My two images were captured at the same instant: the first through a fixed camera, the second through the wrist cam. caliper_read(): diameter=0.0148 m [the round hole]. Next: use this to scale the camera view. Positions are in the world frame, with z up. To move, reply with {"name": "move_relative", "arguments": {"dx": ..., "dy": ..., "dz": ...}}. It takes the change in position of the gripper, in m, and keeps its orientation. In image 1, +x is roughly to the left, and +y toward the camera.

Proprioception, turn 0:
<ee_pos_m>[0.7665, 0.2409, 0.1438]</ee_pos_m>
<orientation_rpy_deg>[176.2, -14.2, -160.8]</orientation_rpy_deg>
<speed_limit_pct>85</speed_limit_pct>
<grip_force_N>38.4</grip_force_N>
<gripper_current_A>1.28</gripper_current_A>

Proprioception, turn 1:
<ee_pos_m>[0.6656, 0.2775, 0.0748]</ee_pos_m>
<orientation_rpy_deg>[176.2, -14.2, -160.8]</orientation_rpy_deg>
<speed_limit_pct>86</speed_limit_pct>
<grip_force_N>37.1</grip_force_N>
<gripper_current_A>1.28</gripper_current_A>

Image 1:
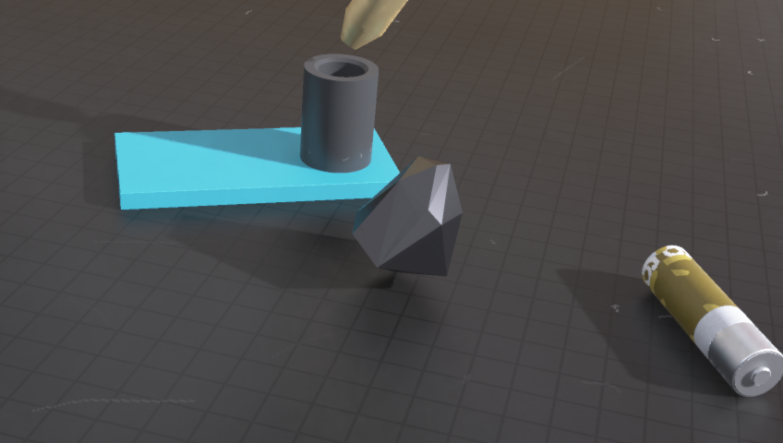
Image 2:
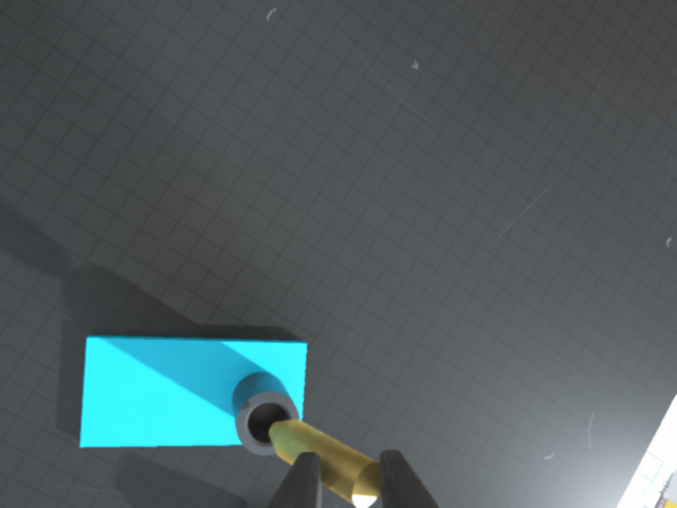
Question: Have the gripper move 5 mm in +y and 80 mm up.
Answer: {"name": "move_relative", "arguments": {"dx": 0.0000, "dy": 0.0050, "dz": 0.0800}}
